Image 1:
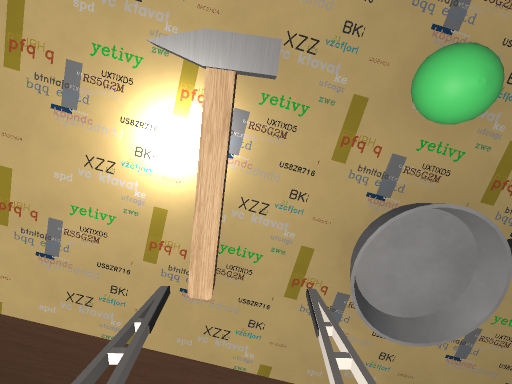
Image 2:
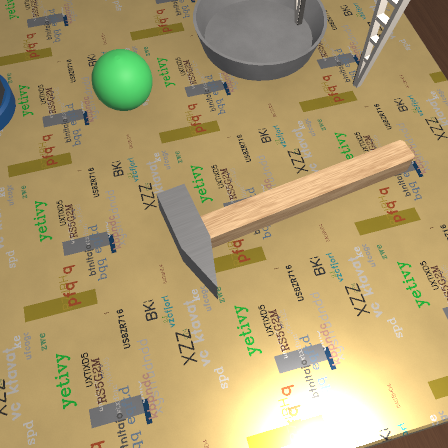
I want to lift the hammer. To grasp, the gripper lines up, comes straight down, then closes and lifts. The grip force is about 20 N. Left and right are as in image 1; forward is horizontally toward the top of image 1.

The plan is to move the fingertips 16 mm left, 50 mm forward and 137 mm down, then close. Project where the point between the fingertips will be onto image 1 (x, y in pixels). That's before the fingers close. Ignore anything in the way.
[229, 158]

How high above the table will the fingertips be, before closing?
14 mm

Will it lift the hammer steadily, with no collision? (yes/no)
no

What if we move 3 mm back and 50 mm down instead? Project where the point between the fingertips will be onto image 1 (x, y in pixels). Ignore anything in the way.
[243, 253]

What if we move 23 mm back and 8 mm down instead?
[239, 318]

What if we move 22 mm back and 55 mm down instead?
[243, 274]

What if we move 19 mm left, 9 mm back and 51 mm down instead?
[216, 260]

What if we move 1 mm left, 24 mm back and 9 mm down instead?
[237, 318]

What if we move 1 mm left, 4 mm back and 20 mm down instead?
[239, 278]

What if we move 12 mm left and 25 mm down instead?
[221, 267]

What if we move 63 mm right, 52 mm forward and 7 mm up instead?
[371, 200]
